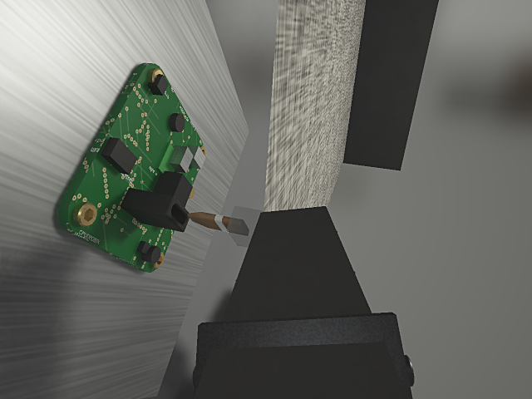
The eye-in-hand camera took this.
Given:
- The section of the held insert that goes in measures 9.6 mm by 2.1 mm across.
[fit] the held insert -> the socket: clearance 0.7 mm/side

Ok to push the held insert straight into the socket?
Yes. It's lined up and straight, so slide it straight in.
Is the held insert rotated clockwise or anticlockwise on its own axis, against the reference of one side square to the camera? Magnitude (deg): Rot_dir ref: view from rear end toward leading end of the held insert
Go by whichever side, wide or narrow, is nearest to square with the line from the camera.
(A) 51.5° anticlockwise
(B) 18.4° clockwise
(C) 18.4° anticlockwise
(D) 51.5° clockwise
B
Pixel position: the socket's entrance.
(179, 215)
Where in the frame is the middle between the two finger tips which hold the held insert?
(296, 226)
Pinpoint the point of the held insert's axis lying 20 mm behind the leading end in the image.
(250, 229)
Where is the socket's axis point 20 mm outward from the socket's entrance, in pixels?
(238, 226)
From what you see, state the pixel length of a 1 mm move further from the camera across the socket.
1.6
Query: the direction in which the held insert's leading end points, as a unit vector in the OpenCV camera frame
[-0.95, -0.16, 0.26]
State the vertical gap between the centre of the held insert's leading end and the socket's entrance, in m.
0.0040 m
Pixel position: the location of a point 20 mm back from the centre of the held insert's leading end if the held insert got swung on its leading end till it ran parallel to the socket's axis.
(250, 229)
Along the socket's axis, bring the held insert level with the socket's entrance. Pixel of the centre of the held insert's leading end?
(179, 215)
